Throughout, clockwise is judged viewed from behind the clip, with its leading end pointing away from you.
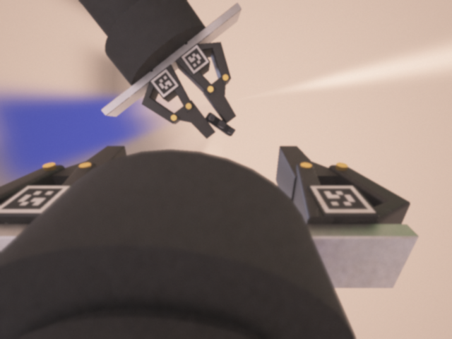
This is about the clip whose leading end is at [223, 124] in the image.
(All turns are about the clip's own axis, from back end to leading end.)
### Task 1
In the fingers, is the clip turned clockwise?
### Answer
yes
